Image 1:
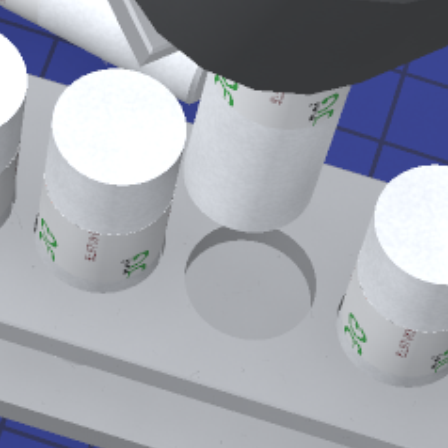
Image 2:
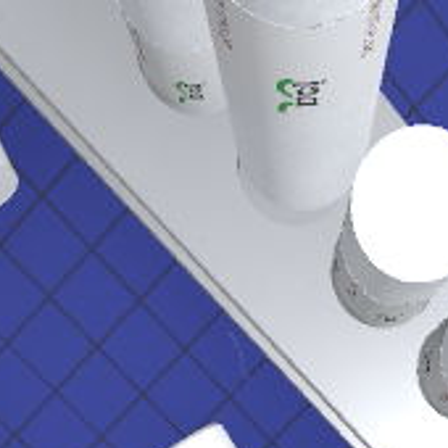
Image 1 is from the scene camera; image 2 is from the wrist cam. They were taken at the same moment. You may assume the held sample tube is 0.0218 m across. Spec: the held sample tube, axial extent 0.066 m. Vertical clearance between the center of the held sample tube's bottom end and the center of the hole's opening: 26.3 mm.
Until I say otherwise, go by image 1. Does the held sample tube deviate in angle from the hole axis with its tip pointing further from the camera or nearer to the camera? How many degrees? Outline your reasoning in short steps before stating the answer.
Tip at [248, 177]
20 mm back along its center line: [267, 113]
If it were straight, that would be at [264, 115]
The difference has a component of 2.5 px further from the camera
At about 5.39 px/mm, that's 2.5 / 5.39 = 0.5 mm
Its top leans asin(0.5 / 20) = 1° that way, so its tip points nearer to the camera
Answer: 1° nearer

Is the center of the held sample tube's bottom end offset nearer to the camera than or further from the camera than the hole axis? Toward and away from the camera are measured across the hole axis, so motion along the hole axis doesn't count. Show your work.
Image 1: tip at [248, 177], hole at [250, 280]
Image 2: tip at [301, 138], hole at [293, 163]
Let g be the gap along the axis, d the offset away from image 1's camera, and s the offset to the right in image 1
s ≈ -4.9 mm
In image 1 it looks 16.1 mm out along the axis: 0.48 g + 0.88 d + 0.01 s = 16.1
In image 2 it looks 3.4 mm out along the axis: 0.35 g - 0.72 d + 0.6 s = 3.4
Solving: g = 26.3 mm, d = 4.0 mm
Answer: further

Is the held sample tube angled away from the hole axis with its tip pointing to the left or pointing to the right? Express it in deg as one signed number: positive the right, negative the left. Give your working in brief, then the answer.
Tip at [248, 177]
20 mm back along its center line: [267, 113]
If it were straight, that would be at [264, 115]
The difference has a component of 3.1 px to the right
At about 6.34 px/mm, that's 3.1 / 6.34 = 0.5 mm
Its top leans asin(0.5 / 20) = 1° that way, so its tip points to the left
Answer: -1

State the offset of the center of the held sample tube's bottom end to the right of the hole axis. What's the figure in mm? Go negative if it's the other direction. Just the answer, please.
-4.9
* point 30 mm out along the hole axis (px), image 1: [274, 195]
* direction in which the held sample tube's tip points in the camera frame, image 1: [-0.10, 0.49, 0.87]
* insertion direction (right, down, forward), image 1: [-0.07, 0.48, 0.88]
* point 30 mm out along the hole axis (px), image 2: [297, 81]
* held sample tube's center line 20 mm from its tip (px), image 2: [301, 70]
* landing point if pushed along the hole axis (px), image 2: [297, 199]
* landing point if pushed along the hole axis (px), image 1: [228, 253]

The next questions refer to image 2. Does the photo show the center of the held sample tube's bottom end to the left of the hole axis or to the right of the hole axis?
right

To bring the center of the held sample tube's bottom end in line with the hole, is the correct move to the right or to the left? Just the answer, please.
left
